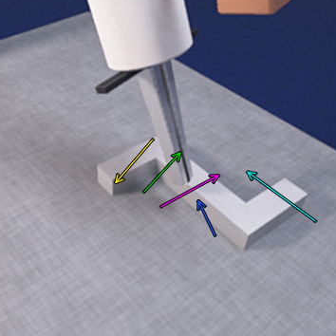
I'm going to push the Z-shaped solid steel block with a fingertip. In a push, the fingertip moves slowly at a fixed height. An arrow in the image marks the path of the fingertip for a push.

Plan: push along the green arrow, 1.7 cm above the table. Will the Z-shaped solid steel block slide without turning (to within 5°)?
No
